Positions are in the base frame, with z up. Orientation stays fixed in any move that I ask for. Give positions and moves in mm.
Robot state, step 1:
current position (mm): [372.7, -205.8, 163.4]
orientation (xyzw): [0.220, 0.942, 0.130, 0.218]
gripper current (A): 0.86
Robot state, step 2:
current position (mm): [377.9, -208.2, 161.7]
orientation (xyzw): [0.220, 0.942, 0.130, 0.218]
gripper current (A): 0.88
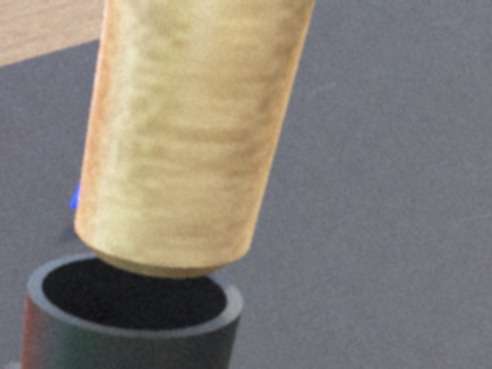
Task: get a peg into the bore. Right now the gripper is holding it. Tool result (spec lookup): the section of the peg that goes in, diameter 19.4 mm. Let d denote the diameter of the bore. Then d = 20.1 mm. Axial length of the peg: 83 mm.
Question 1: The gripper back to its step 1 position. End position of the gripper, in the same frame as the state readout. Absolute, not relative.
[372.7, -205.8, 163.4]
